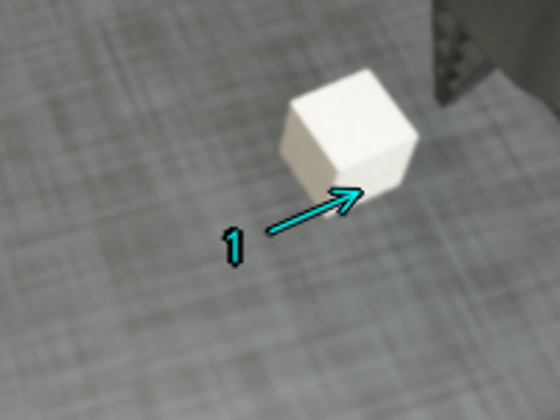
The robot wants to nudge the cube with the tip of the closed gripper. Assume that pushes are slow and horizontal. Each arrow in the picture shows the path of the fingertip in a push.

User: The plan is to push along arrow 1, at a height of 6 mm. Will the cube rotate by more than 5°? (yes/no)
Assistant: yes
